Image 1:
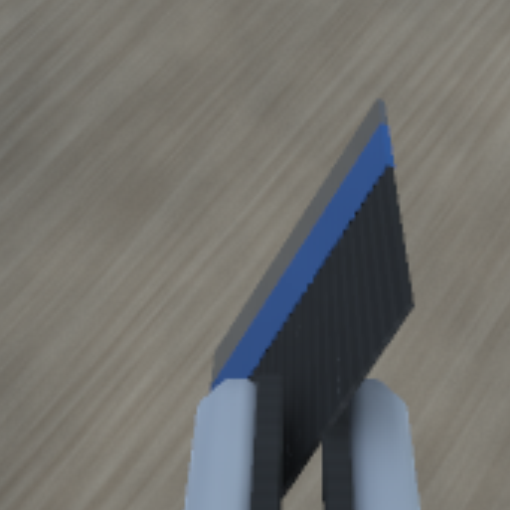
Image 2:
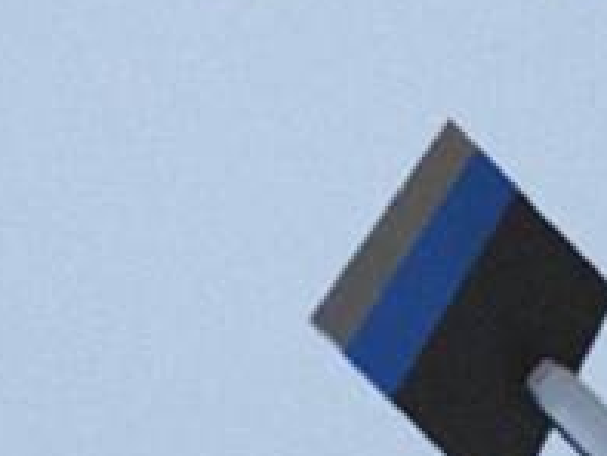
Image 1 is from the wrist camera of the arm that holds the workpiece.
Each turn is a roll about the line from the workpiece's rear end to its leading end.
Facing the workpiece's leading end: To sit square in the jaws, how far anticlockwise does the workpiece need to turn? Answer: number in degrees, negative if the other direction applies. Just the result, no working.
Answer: -29.8
